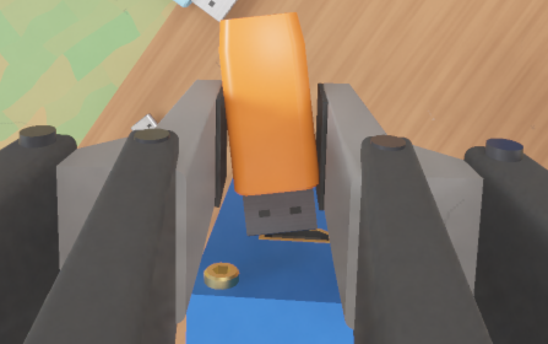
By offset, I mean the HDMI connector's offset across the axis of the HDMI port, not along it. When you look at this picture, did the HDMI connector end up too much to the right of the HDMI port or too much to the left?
left

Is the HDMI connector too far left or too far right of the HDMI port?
left

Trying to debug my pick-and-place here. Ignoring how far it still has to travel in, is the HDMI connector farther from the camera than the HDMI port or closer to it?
Closer

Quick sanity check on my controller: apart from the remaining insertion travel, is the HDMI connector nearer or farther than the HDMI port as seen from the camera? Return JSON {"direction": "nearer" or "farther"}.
{"direction": "nearer"}

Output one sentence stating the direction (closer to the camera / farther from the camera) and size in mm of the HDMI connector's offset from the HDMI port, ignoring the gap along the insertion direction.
The HDMI connector is 15.8 mm closer to the camera.

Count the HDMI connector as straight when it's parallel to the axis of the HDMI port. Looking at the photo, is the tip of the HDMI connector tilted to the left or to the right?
To the right.

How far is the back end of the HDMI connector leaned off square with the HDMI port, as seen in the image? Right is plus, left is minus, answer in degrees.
-8°
